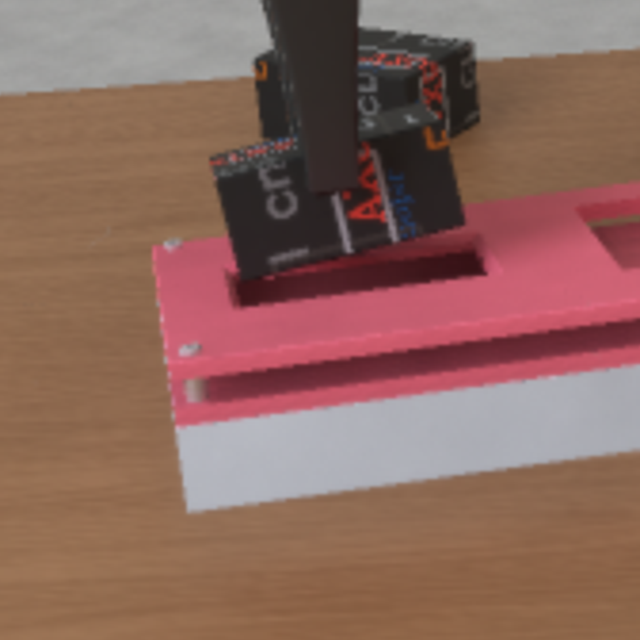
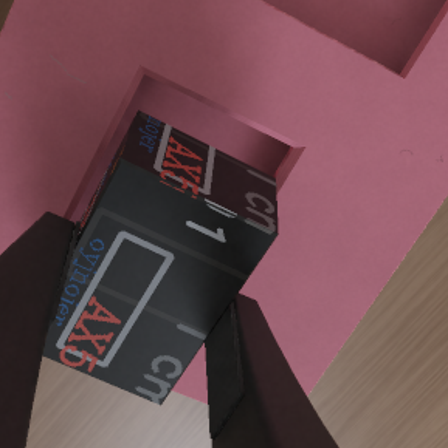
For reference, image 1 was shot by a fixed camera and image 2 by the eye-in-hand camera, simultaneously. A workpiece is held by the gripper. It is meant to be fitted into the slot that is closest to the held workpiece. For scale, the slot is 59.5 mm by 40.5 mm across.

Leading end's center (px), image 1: (347, 241)
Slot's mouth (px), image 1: (359, 268)
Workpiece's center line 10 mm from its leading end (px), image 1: (337, 200)
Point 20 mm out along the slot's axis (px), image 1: (349, 185)
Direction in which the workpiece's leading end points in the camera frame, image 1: [0.23, 0.92, 0.32]
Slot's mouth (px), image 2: (165, 215)
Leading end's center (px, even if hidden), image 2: (156, 231)
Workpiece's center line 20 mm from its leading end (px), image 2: (145, 281)
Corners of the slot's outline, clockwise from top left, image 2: (143, 76), (294, 150), (183, 334), (41, 276)
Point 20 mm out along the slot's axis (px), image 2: (163, 254)
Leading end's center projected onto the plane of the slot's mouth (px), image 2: (157, 219)
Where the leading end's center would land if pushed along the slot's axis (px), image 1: (350, 268)
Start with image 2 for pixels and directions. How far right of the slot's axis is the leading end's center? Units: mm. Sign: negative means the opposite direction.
-1.9
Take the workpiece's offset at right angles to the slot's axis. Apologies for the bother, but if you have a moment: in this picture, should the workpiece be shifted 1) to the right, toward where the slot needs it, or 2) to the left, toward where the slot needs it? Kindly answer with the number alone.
1
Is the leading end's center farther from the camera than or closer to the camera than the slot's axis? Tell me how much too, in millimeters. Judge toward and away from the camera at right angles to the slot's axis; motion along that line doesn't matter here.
Farther, 1.3 mm
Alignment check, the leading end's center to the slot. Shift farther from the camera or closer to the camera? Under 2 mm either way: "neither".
neither
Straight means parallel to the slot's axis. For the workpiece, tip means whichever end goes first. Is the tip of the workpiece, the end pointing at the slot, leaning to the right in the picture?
Yes
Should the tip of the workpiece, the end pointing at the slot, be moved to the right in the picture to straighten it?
No
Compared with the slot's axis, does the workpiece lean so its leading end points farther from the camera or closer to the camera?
Closer
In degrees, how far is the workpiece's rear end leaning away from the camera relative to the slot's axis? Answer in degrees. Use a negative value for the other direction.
5.1
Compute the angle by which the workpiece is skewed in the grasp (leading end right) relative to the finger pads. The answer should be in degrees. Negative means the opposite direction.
2.9
